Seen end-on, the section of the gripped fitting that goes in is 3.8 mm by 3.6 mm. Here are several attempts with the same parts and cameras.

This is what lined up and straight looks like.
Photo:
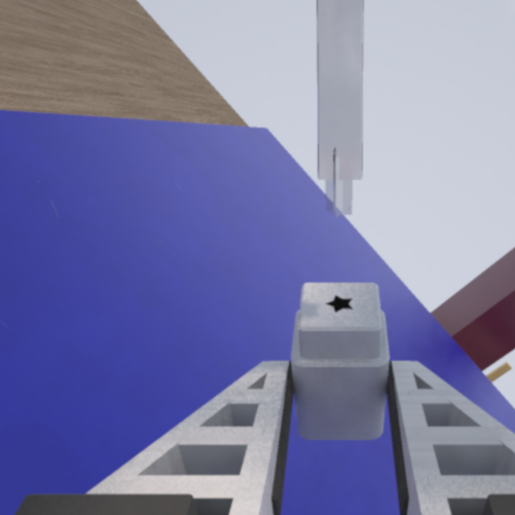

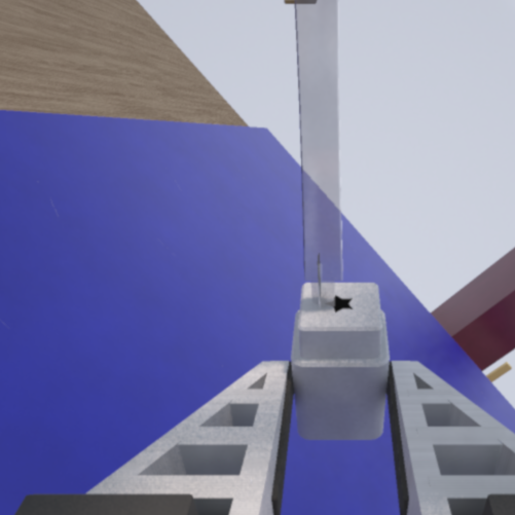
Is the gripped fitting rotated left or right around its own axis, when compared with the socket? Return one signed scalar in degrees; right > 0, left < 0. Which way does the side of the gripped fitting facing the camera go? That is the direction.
-0.2
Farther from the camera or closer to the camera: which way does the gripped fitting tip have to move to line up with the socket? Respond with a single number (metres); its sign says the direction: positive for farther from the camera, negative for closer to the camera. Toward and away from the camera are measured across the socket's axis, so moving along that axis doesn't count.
-0.0002
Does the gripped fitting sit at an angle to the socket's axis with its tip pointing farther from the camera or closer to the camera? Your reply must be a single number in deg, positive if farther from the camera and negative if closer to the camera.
-0.3
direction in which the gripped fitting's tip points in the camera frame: [0.00, 0.74, 0.67]

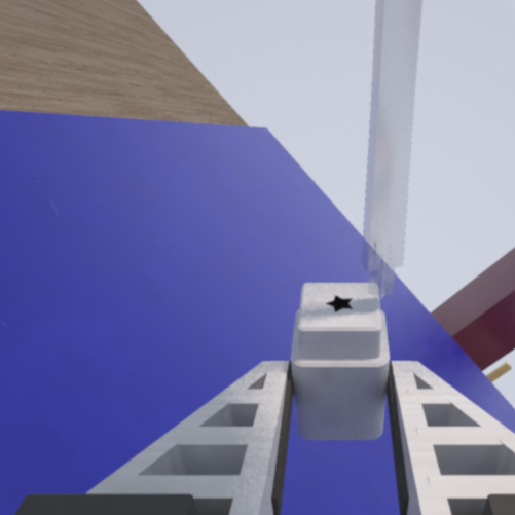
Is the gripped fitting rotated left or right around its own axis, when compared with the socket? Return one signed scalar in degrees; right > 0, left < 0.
16.6
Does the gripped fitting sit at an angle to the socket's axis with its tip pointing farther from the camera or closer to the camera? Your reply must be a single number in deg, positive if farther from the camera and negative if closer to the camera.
0.0
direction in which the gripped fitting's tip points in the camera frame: [0.00, 0.74, 0.67]

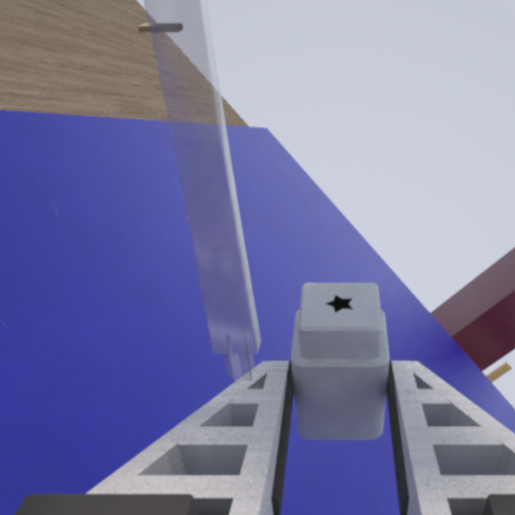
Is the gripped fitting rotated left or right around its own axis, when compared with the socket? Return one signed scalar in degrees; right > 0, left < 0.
-2.2
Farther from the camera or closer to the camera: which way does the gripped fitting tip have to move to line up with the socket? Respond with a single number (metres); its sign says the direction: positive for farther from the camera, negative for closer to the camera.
0.0148
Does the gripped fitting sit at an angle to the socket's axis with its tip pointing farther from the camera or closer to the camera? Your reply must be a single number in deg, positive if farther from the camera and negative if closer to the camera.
-1.9
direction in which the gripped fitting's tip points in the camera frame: [0.00, 0.76, 0.65]

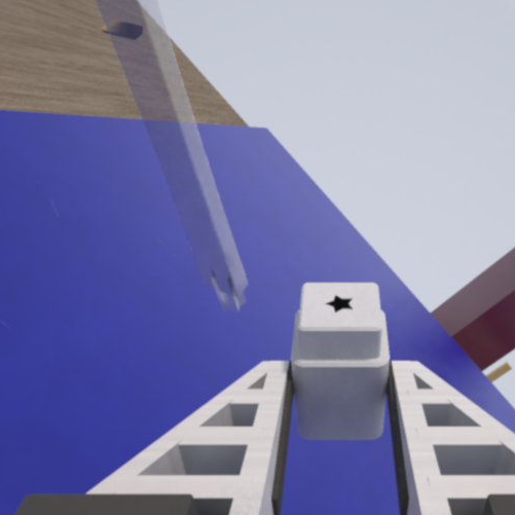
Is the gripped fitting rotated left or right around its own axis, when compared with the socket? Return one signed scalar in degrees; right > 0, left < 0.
-24.0
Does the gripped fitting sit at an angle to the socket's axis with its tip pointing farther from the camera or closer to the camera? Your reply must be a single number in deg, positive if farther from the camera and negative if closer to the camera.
17.3
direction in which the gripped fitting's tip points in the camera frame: [0.02, 0.50, 0.86]

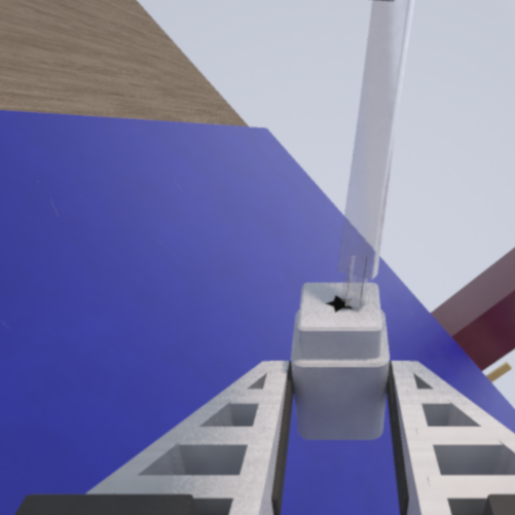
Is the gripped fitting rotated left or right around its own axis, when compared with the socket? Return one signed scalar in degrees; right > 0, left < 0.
-21.4
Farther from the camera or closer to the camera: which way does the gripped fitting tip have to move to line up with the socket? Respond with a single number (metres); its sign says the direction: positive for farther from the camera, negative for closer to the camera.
0.0006
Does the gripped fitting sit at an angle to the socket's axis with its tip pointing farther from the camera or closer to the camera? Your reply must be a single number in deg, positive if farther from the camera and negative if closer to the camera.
-12.7
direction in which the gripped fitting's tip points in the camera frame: [-0.11, 0.86, 0.49]

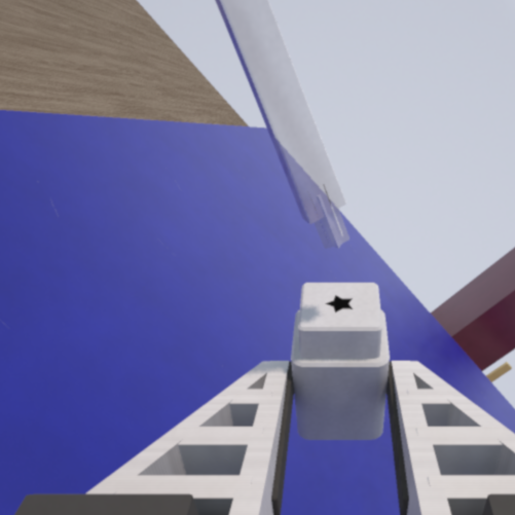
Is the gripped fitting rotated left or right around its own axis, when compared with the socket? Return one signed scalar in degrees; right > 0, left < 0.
27.2
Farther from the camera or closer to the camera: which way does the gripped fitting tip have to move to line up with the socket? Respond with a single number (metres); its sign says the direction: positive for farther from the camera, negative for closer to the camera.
0.0016
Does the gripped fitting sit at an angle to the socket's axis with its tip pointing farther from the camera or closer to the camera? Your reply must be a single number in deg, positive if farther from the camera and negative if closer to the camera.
0.5
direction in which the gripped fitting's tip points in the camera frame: [0.32, 0.69, 0.64]

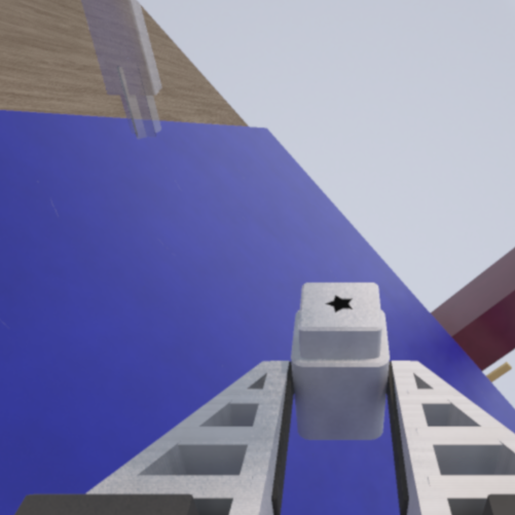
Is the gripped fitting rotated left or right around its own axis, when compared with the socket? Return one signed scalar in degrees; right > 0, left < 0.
-1.7
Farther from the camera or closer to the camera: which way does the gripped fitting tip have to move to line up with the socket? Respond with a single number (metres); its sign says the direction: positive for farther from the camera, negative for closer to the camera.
-0.0062
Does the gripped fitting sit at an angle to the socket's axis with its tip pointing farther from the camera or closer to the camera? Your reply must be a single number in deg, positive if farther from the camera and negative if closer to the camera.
3.6
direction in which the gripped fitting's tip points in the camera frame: [0.00, 0.70, 0.72]
